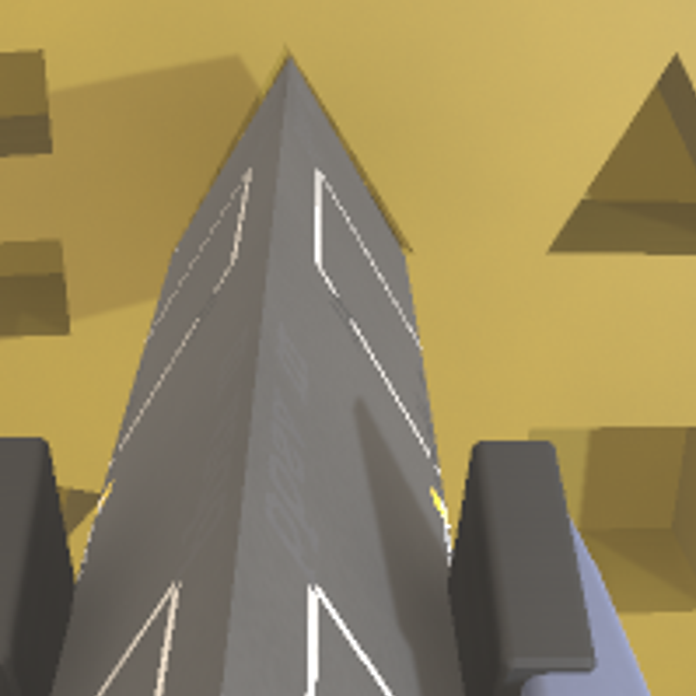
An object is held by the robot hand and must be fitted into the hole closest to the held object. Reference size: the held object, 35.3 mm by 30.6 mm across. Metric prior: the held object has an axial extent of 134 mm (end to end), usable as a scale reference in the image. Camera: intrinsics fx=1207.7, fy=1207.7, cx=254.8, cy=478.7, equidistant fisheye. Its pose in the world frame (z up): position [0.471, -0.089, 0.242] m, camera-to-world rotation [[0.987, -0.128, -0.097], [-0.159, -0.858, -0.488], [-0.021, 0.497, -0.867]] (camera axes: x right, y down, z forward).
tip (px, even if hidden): (289, 188)
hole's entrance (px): (289, 188)
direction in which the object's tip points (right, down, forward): [0.05, -0.53, 0.85]
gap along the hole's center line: 7 mm
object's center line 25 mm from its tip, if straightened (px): (290, 241)
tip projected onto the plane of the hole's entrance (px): (289, 176)
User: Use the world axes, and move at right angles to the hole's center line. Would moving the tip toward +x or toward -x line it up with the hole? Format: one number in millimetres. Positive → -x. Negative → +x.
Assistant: 0
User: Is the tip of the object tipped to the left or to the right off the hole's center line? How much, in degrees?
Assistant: right, 2°
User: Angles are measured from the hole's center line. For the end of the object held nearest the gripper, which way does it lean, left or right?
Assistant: left
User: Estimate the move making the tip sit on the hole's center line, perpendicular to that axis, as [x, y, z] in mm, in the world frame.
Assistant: [-0.2, -1.9, 0.0]
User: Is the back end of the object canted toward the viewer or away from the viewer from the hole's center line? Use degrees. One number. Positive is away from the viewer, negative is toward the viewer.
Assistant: 2
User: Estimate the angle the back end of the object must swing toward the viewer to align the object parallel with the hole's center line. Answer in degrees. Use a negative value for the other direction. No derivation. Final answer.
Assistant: 2
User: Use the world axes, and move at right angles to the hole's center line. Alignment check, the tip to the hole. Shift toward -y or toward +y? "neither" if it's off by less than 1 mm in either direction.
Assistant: -y
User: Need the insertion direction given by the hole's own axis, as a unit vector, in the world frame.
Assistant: [0.00, 0.00, -1.00]
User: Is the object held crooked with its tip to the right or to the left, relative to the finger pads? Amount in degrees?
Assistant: right, 2°
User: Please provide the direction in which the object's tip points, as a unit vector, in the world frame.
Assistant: [0.03, 0.03, -1.00]
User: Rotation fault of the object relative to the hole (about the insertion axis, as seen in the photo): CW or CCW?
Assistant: CW
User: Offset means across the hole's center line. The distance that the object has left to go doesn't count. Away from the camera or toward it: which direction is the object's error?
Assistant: Toward the camera.
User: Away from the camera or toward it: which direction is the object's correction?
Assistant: Away from the camera.
